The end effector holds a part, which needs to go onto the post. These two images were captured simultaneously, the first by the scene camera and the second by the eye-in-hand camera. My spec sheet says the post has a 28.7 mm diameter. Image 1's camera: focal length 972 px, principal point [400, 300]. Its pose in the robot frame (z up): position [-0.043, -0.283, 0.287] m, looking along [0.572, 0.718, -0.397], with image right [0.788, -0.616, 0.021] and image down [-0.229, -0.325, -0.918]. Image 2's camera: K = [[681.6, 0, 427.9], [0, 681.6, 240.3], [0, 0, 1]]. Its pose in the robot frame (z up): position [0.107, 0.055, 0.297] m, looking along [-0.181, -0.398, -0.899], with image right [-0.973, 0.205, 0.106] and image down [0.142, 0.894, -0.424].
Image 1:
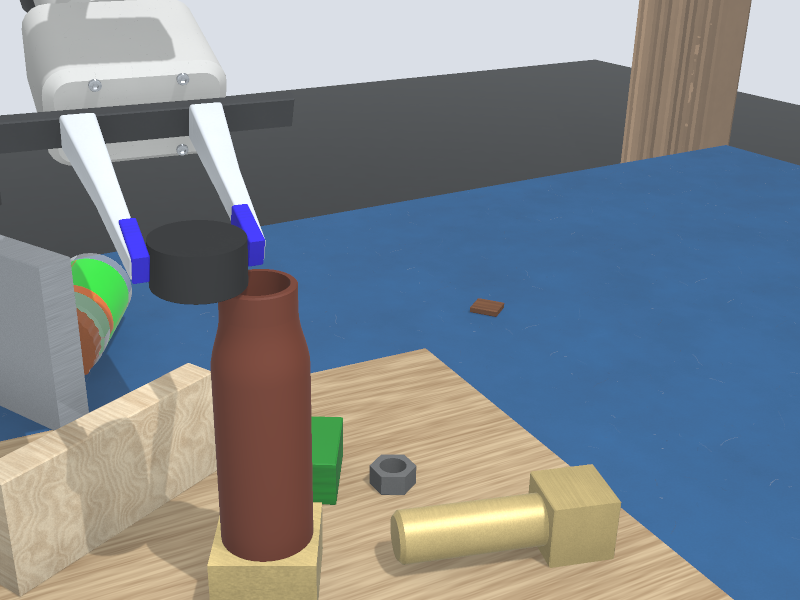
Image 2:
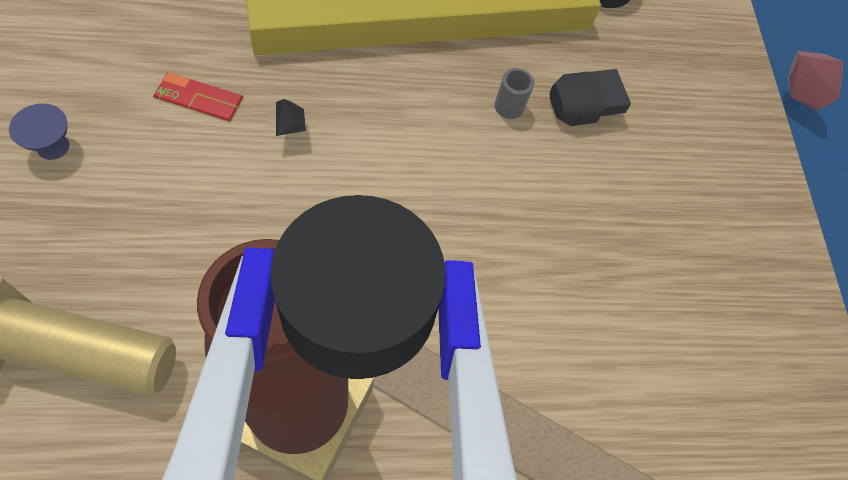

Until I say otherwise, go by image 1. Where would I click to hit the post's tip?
[257, 283]
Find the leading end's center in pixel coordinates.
[199, 284]
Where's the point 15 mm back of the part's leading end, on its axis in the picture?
[197, 244]
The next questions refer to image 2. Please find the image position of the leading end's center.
[358, 303]
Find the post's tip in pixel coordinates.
[264, 296]
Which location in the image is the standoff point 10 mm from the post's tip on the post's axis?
[258, 279]
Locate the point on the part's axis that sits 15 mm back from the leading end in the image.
[359, 274]
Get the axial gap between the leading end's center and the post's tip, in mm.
2.4 mm
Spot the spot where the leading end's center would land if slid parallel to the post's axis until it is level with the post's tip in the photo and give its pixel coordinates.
[358, 307]
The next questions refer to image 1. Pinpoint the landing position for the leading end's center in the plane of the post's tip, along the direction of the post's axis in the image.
[199, 290]
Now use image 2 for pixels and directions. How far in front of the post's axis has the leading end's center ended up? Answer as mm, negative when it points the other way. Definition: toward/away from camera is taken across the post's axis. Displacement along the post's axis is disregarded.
5.7
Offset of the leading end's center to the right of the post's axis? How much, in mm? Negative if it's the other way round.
19.9
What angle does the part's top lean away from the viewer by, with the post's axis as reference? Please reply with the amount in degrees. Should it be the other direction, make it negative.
3
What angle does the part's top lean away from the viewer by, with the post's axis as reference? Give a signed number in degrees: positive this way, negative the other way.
3
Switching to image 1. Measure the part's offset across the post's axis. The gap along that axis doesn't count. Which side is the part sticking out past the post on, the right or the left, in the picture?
left
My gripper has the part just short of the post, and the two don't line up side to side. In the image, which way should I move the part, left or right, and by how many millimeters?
Right, 20.3 mm
